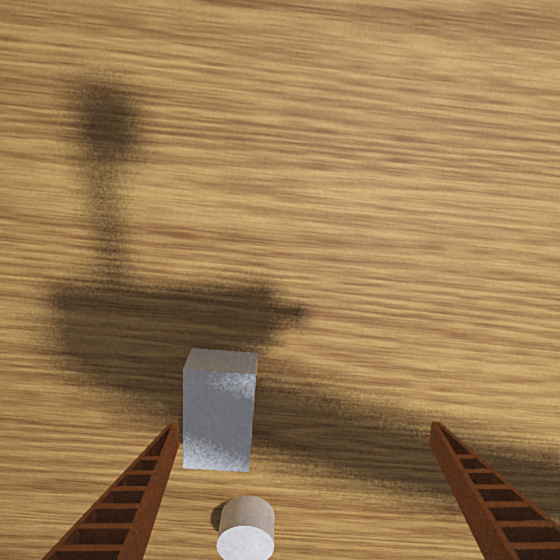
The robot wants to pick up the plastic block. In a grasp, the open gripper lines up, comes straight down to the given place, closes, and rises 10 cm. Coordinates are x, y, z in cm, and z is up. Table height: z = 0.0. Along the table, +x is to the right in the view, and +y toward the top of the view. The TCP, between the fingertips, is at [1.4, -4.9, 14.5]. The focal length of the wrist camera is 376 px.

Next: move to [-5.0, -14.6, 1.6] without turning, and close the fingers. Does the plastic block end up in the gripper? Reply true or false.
true
